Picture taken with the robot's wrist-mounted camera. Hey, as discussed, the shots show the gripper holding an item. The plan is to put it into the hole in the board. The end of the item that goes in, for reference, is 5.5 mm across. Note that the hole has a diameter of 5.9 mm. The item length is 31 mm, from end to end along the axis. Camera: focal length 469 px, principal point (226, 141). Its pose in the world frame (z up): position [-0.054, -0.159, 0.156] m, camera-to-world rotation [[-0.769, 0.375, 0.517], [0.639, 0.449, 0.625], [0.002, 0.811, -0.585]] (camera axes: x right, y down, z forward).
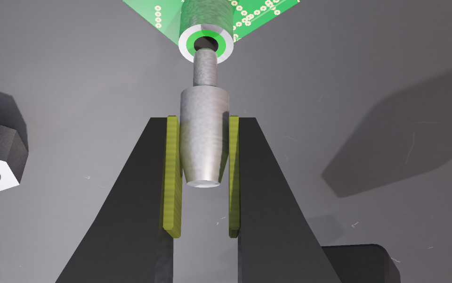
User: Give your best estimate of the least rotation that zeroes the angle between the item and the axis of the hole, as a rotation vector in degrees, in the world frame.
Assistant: [14, -12, 0]

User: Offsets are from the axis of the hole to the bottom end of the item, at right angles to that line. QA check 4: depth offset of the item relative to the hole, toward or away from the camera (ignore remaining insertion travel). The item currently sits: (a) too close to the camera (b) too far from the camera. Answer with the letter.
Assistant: a

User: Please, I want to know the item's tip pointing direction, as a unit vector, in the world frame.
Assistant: [-0.20, -0.24, -0.95]

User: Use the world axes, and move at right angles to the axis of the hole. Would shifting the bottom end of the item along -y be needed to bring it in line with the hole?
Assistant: No

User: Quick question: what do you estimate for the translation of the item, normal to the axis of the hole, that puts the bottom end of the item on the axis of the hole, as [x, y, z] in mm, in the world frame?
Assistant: [0.7, 0.8, 0.0]

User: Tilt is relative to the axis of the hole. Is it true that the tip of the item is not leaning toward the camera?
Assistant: No

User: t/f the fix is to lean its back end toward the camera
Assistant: true
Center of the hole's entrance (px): (206, 45)
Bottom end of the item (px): (205, 52)
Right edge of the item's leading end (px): (213, 52)
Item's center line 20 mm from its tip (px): (204, 133)
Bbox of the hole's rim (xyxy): [193, 36, 218, 54]
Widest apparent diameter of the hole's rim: 25 px
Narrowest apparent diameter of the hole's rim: 19 px
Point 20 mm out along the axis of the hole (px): (203, 110)
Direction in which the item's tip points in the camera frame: [0.00, -0.95, 0.31]
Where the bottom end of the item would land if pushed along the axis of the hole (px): (205, 42)
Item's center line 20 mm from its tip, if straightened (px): (203, 119)
